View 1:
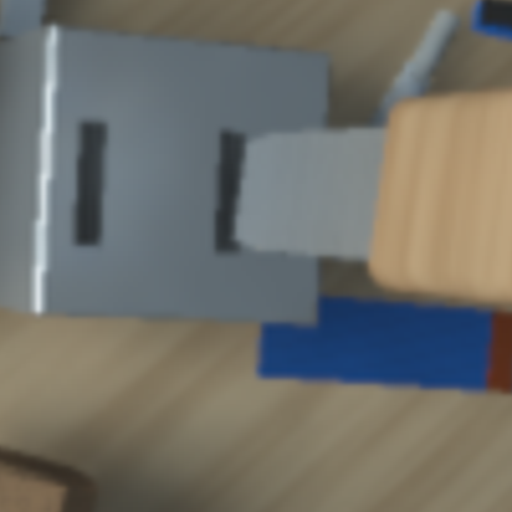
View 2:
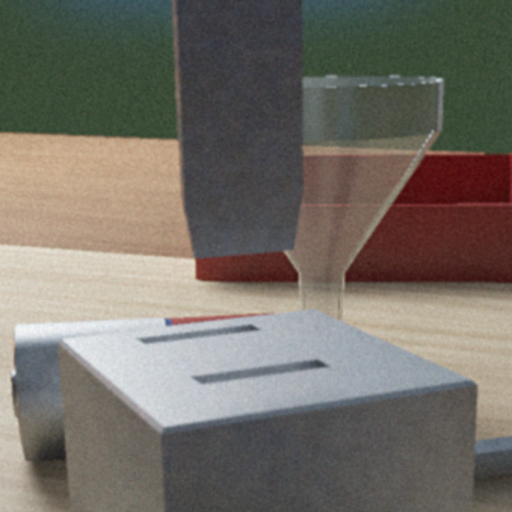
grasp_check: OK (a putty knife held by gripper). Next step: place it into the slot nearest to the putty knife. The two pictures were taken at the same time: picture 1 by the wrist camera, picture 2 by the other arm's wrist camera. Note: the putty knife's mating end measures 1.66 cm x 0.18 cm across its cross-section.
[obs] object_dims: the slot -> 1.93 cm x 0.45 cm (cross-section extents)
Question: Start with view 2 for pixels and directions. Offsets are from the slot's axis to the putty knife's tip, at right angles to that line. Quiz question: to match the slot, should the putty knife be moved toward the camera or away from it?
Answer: Toward it
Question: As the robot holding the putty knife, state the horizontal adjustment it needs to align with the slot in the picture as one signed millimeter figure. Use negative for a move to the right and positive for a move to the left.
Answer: -2.0 mm
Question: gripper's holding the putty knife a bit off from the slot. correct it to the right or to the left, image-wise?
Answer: to the right
